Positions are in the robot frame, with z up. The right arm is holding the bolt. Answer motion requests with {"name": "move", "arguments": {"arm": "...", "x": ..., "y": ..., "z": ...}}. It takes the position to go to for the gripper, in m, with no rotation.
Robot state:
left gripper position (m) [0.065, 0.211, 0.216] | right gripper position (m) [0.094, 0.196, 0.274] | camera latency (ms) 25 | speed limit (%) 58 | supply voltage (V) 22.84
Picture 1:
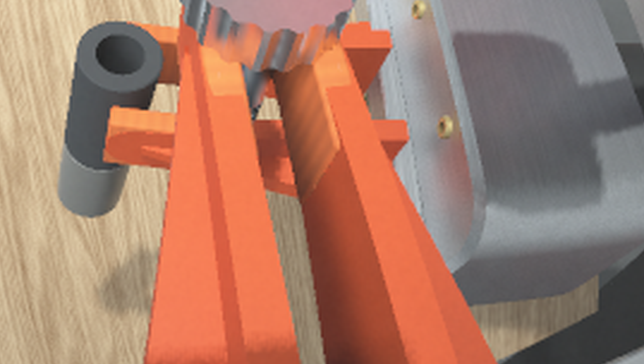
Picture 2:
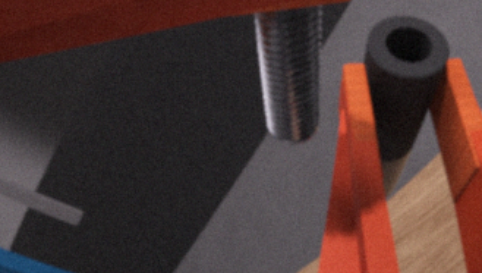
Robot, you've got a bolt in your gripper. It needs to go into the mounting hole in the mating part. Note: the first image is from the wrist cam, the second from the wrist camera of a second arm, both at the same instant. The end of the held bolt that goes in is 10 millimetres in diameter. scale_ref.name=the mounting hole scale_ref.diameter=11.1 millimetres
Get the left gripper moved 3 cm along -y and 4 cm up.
{"name": "move", "arguments": {"arm": "left", "x": 0.065, "y": 0.181, "z": 0.256}}
